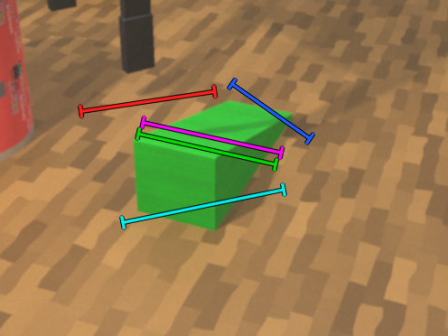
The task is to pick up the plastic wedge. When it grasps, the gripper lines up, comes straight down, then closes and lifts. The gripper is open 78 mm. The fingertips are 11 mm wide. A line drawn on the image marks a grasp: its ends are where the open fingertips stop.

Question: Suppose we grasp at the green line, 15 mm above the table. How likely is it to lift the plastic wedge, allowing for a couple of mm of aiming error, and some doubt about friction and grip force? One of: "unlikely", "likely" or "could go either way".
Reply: likely
